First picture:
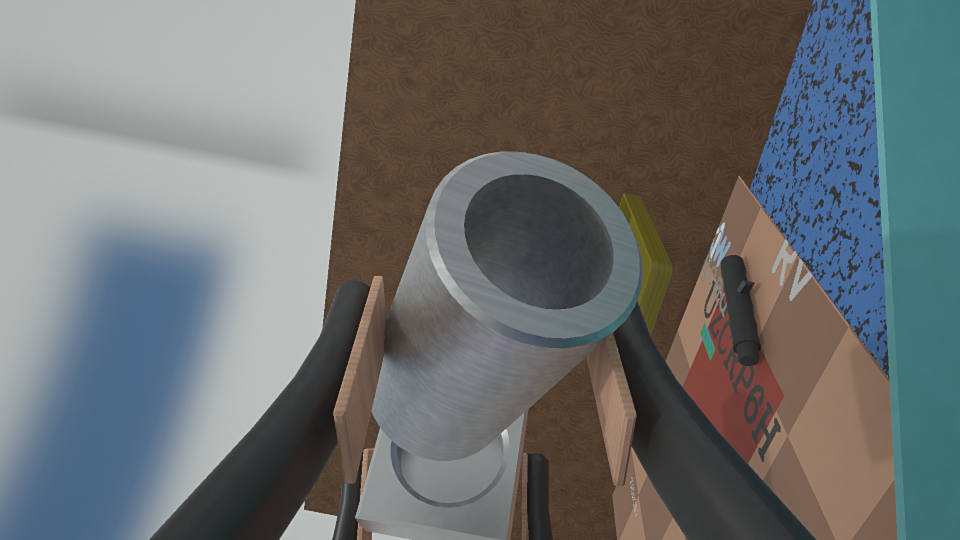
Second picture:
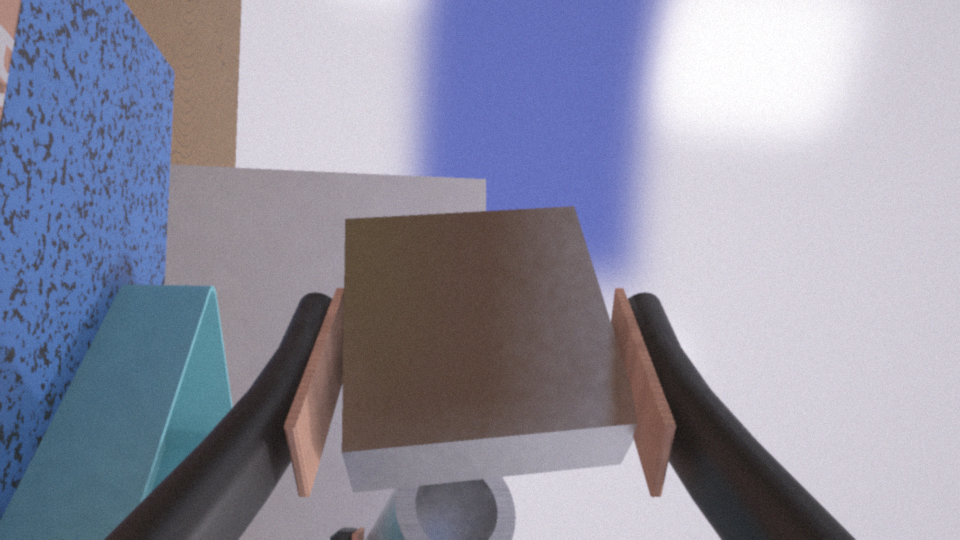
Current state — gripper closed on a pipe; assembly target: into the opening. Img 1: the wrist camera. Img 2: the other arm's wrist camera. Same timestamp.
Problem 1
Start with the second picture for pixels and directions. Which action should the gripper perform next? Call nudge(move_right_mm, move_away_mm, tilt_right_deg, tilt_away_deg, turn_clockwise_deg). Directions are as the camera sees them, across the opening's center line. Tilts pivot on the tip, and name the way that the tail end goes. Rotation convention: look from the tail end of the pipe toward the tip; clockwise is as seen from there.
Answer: nudge(1.0, 8.9, 17, 4, 0)
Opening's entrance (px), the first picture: x=450, y=446
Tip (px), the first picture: x=440, y=385
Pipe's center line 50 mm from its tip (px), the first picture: x=503, y=292
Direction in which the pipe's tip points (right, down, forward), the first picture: [-0.28, 0.49, 0.82]
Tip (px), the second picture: x=457, y=507
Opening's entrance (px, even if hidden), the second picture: x=470, y=354
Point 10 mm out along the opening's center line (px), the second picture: x=468, y=377
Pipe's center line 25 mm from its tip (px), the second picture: x=433, y=537
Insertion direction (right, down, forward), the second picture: [0.05, -0.64, -0.76]
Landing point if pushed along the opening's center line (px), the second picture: x=463, y=390
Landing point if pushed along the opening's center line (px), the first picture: x=452, y=472
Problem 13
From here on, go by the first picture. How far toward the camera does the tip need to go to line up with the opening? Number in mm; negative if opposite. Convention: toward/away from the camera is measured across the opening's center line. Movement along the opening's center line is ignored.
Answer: -8.9
